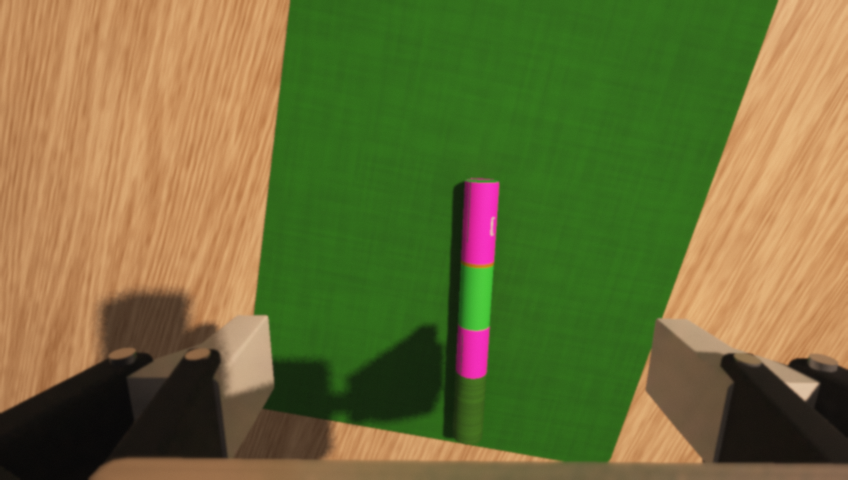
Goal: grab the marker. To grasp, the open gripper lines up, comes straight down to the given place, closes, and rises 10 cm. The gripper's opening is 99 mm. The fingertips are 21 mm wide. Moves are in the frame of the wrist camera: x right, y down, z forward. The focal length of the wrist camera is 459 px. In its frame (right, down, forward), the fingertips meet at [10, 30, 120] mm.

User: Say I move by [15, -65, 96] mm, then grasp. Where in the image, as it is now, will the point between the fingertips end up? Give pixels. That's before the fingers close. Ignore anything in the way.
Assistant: [477, 165]

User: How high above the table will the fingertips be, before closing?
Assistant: 7 mm

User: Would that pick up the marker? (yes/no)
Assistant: yes
